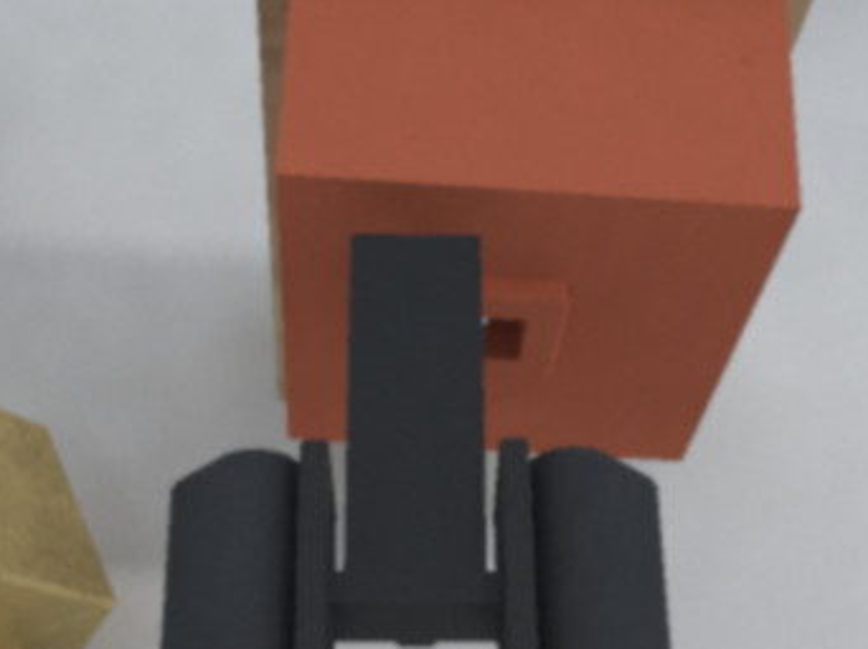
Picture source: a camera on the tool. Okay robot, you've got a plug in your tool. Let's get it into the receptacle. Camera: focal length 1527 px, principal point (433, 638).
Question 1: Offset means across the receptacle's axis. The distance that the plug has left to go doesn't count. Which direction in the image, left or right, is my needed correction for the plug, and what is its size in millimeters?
Right, 3.4 mm
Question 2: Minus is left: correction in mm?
3.4 mm
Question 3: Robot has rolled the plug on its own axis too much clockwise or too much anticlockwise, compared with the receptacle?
anticlockwise
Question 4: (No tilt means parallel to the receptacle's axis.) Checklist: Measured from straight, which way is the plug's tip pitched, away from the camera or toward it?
The tip is pitched 3° away from the camera.
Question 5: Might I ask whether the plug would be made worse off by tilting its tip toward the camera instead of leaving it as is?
No
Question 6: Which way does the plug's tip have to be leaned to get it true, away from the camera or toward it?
Toward
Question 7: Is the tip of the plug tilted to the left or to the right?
The tip is tilted to the left.
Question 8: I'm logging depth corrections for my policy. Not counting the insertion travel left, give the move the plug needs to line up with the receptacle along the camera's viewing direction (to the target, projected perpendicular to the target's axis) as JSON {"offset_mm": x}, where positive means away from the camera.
{"offset_mm": 13.0}
